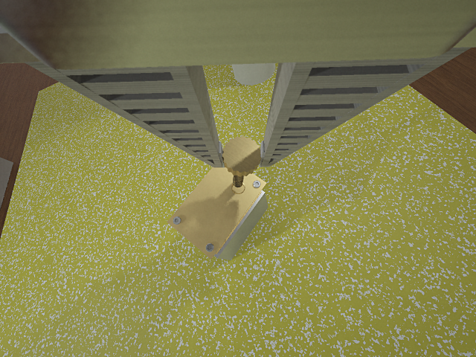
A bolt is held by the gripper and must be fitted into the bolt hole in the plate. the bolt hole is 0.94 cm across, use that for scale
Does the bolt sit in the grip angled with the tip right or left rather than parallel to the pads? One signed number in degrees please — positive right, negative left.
-3
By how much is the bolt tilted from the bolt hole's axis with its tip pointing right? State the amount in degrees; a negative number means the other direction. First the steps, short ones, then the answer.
Tip at (237, 182)
50 mm back along its center line: (241, 156)
If it were straight, that would be at (237, 156)
The difference has a component of 4.3 px right
At about 2.0 px/mm, that's 4.3 / 2.0 = 2.2 mm
Its tail end leans asin(2.2 / 50) = 3° that way, so its tip points left
So: -3
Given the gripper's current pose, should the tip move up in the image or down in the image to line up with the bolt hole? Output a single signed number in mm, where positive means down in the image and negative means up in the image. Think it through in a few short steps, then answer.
Tip at (237, 182), bolt hole at (238, 187)
Gap along the axis ≈ 4.0 mm
Pushed straight in, it lands at (238, 184)
Its miss has a component of 3.2 px up in the image
Scale that way ≈ 1.25 px/mm
Offset = 3.2 / 1.25 = 2.6 mm
So: +2.6
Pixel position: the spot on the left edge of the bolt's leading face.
(232, 182)
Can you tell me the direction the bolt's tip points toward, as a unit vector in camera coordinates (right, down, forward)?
[-0.03, 0.29, 0.96]
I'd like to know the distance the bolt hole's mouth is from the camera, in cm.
14.4 cm
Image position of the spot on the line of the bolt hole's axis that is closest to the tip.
(238, 186)
